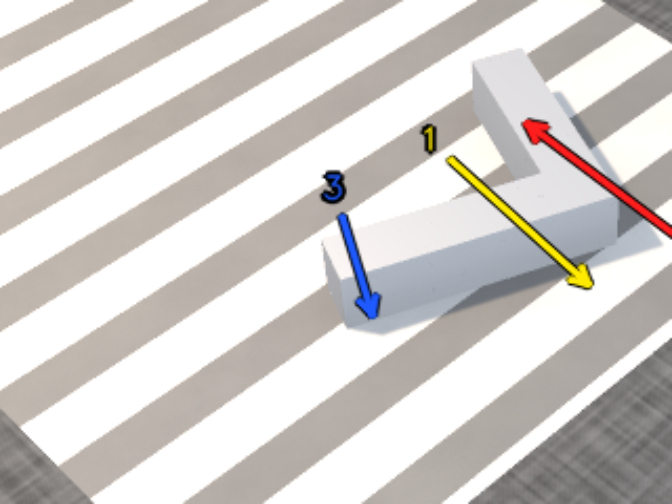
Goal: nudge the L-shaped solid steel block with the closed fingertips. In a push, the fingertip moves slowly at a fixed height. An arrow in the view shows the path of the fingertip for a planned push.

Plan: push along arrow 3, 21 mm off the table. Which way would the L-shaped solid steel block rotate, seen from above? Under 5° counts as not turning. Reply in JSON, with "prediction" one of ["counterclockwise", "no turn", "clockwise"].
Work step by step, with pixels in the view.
The push goes from [342, 216] to [372, 314].
In the view, it goes mostly down.
The center of mass is at [497, 196]. Projected to the push's height, it's at [496, 188].
The push's line passes left of the center of mass.
Pushing down, left of the center of mass, turns it counterclockwise.
Answer: {"prediction": "counterclockwise"}
